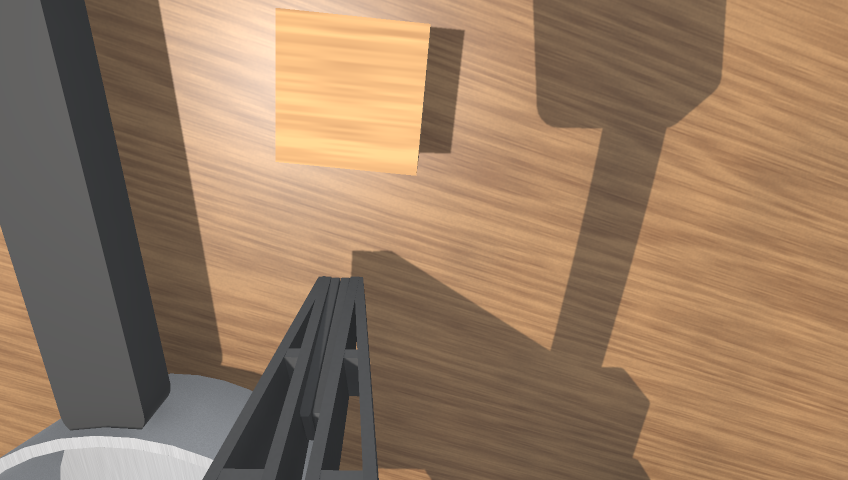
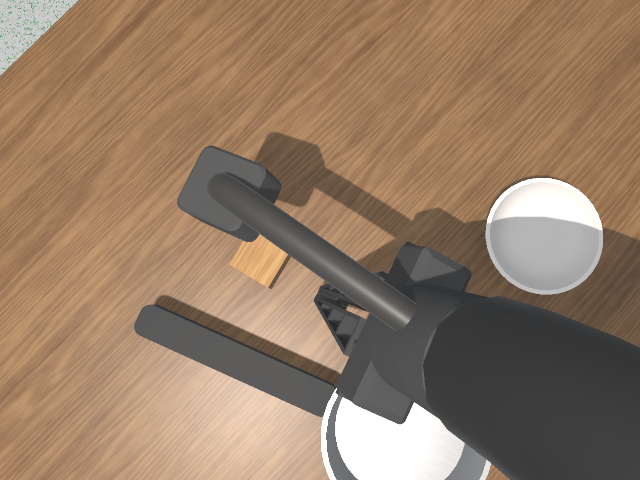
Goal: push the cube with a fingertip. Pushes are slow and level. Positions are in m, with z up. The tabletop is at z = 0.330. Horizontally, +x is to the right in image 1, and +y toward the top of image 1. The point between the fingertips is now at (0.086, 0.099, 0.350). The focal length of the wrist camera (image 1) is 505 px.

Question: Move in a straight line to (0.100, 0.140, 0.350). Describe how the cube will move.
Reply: It slides, and turns counterclockwise by about 20° (seen from above).
